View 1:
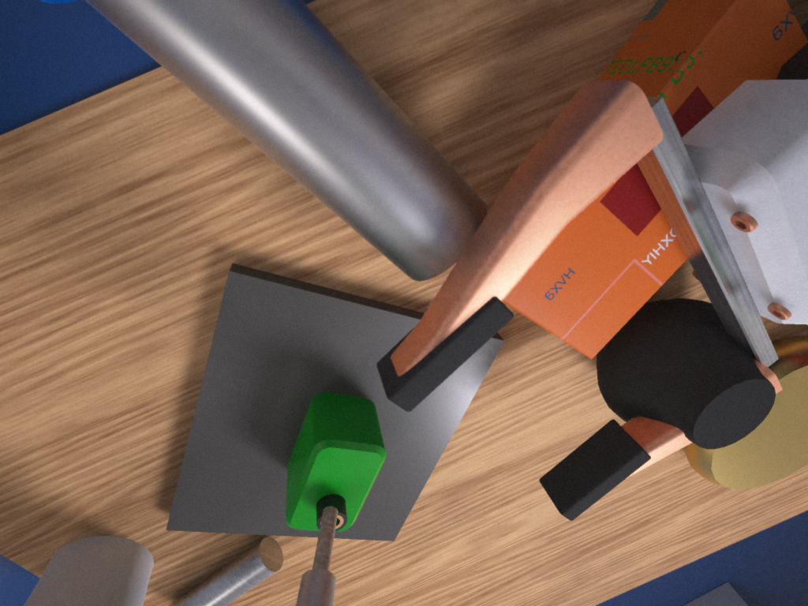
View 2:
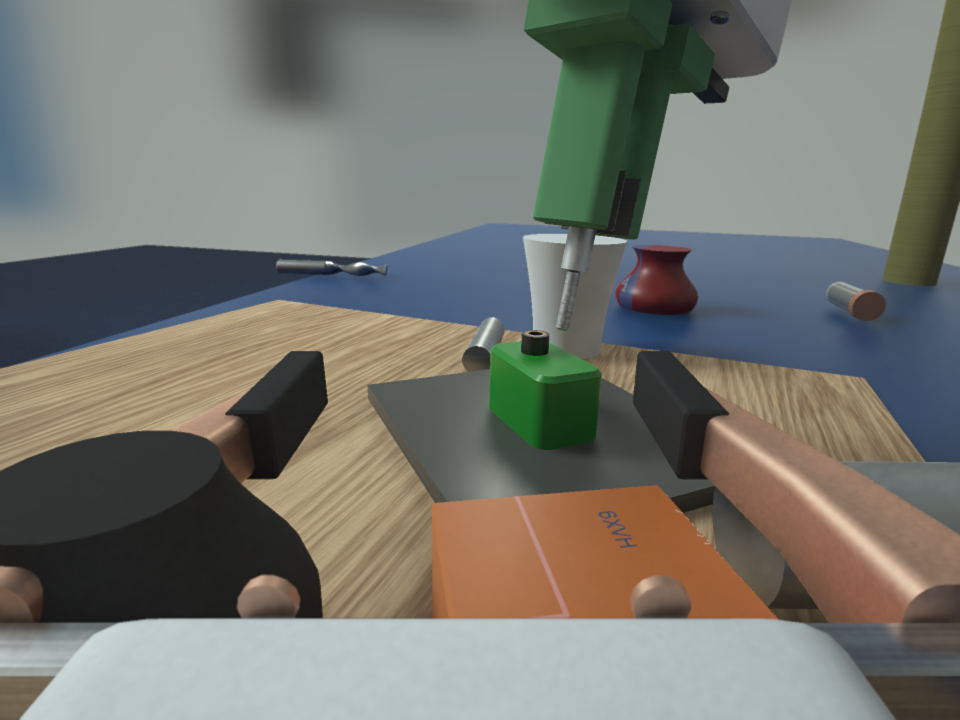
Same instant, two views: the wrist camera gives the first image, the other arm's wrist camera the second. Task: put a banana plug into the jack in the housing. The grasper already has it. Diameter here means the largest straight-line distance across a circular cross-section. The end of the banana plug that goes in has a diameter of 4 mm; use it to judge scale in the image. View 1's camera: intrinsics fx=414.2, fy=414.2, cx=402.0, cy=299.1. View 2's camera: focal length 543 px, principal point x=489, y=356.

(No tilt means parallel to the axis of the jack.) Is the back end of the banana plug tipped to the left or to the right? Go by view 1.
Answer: left
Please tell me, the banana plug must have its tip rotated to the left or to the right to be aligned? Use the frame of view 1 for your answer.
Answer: To the left.
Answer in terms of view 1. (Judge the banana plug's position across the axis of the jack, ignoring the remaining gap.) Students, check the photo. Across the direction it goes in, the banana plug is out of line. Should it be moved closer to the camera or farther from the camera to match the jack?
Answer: Farther
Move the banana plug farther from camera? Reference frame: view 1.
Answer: Yes
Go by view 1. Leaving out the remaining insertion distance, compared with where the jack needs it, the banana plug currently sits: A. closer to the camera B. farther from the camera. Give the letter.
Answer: A
